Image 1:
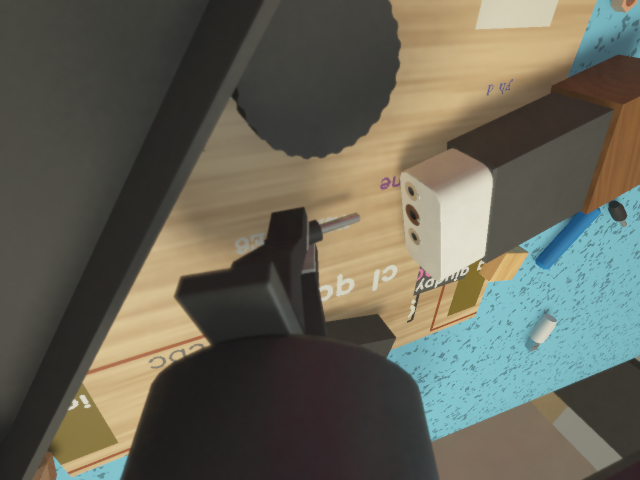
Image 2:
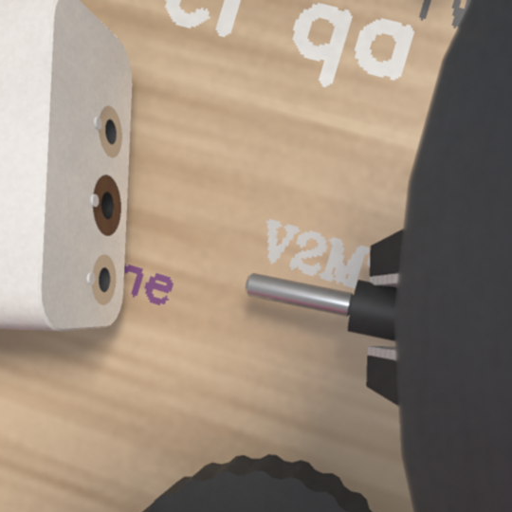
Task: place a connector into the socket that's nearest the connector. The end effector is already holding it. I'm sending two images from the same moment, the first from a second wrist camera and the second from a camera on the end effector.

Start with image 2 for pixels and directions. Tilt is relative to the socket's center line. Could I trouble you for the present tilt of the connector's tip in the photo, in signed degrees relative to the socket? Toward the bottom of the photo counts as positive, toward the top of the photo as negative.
-10°

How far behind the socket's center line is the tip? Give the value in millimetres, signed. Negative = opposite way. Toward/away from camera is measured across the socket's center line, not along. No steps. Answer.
0.1

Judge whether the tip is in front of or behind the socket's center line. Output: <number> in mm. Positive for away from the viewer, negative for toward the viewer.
0.1

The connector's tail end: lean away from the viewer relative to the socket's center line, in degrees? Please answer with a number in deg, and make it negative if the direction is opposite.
-1
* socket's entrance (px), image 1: x=411, y=191
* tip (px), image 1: x=358, y=216
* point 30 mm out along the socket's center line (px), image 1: x=348, y=222
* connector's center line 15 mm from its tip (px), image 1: x=325, y=227
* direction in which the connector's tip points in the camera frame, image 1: [0.90, -0.31, 0.30]
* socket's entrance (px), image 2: x=104, y=279
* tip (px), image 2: x=247, y=283
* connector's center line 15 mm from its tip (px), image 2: x=335, y=301
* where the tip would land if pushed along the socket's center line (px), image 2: x=104, y=279
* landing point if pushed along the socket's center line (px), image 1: x=411, y=191

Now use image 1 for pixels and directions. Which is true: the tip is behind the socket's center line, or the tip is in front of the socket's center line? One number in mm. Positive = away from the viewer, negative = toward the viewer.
0.0
